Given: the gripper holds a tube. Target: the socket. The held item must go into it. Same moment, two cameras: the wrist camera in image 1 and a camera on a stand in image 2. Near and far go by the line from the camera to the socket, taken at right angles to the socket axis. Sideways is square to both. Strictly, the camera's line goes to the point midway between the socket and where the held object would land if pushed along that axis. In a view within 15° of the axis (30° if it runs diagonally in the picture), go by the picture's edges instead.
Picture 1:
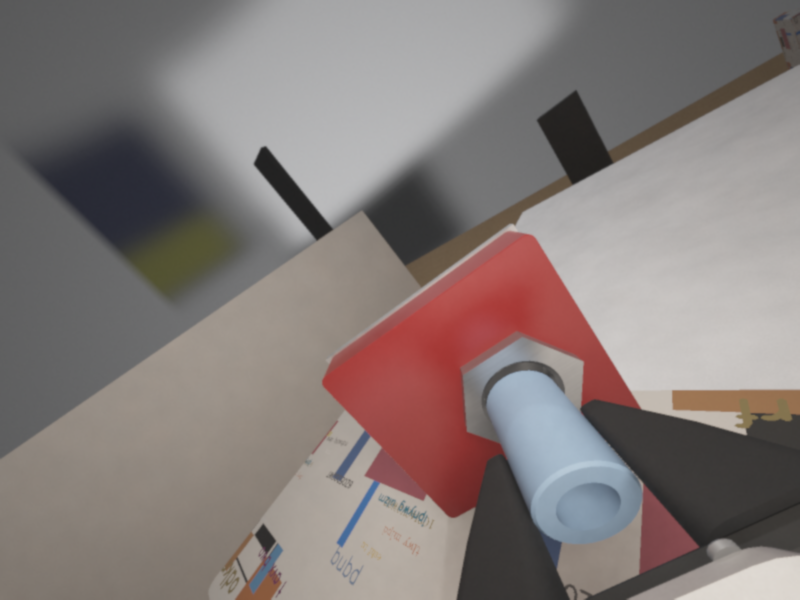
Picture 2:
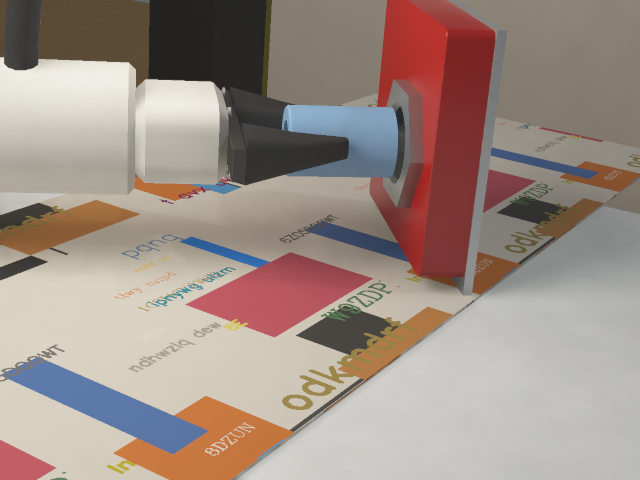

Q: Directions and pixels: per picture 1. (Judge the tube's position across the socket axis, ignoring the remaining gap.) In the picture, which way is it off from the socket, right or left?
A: left
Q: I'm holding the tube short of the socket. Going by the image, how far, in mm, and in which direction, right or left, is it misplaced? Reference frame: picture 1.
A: 1 mm, left
